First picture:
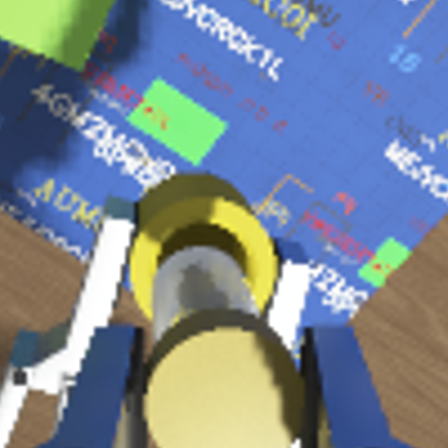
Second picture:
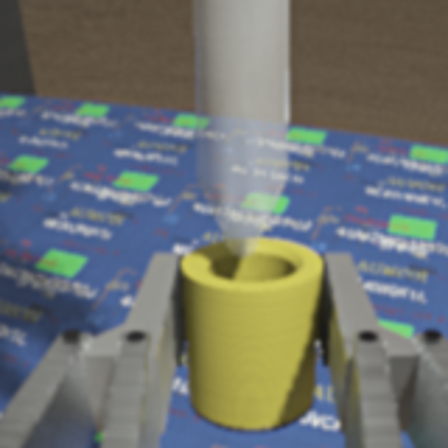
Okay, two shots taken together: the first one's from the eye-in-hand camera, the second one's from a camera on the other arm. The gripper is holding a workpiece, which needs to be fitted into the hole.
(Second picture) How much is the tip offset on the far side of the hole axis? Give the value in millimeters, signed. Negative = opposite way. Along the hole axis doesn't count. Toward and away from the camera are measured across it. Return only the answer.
0

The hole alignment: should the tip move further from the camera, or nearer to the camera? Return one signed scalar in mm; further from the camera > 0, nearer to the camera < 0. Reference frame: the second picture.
0
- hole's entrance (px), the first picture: [202, 269]
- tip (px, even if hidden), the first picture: [193, 272]
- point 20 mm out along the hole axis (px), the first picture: [208, 290]
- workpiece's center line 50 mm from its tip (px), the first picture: [207, 330]
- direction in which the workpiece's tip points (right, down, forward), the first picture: [-0.09, -0.25, 0.96]
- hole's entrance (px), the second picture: [252, 261]
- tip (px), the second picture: [242, 251]
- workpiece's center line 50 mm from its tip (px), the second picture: [241, 70]
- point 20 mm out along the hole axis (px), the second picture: [252, 193]
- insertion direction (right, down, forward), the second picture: [0.00, 0.95, 0.32]
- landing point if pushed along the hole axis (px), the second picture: [242, 262]
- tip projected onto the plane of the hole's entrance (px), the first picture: [193, 269]
